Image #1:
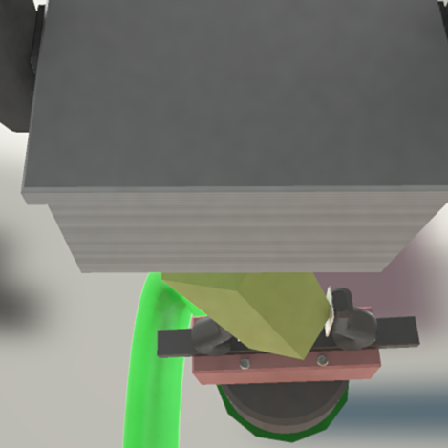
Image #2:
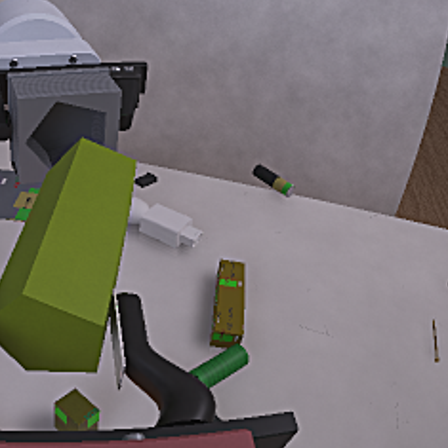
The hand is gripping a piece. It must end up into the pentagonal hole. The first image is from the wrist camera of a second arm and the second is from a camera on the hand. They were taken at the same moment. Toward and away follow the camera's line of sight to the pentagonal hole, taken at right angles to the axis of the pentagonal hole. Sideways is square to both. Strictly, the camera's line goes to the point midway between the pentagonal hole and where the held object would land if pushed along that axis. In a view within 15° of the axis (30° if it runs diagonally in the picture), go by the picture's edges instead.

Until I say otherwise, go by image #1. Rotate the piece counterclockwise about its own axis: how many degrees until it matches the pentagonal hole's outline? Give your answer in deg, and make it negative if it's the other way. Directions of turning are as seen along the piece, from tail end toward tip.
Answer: 0

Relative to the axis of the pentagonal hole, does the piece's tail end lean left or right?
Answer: Right

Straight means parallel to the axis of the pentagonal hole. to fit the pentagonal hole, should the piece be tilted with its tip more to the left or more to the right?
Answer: right

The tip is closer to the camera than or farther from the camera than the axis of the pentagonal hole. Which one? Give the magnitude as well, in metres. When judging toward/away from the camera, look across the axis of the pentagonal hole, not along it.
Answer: 0.0075 m farther
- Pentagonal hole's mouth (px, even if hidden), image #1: (225, 152)
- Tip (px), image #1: (213, 232)
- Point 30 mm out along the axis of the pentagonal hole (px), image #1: (215, 232)
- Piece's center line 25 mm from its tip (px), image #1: (243, 267)
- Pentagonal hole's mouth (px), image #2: (69, 139)
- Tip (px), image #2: (94, 179)
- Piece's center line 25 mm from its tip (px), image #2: (82, 220)
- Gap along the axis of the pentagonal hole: 0.0441 m
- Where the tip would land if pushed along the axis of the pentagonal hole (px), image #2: (68, 124)
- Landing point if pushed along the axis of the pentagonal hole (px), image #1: (227, 117)
